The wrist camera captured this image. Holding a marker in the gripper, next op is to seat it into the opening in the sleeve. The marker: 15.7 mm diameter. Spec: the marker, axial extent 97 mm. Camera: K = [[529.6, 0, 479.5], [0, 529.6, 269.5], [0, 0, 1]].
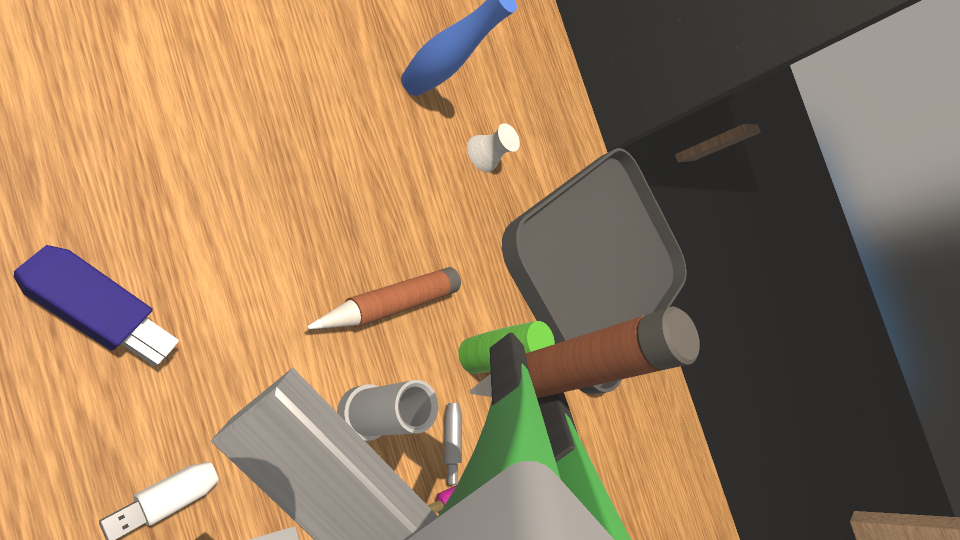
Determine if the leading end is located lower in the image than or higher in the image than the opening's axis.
higher
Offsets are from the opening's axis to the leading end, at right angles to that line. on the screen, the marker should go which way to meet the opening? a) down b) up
a
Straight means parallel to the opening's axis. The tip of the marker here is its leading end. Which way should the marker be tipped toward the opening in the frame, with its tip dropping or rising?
rising
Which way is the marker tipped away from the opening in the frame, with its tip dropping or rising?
dropping
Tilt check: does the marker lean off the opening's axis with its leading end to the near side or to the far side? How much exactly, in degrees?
4 deg to the far side
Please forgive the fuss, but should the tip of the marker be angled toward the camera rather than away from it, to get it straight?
Yes
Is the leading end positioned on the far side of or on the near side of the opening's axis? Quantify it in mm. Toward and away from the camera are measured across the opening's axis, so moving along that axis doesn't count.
3.4 mm to the far side
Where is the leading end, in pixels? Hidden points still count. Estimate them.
[470, 391]
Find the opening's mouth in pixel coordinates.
[417, 406]
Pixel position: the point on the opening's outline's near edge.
[400, 408]
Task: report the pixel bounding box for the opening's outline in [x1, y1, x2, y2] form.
[400, 386, 433, 426]
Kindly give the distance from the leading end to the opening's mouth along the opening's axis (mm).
32.9
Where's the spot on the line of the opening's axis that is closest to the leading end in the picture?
[465, 400]
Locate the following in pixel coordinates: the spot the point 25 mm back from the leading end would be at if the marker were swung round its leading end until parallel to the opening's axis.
[515, 385]
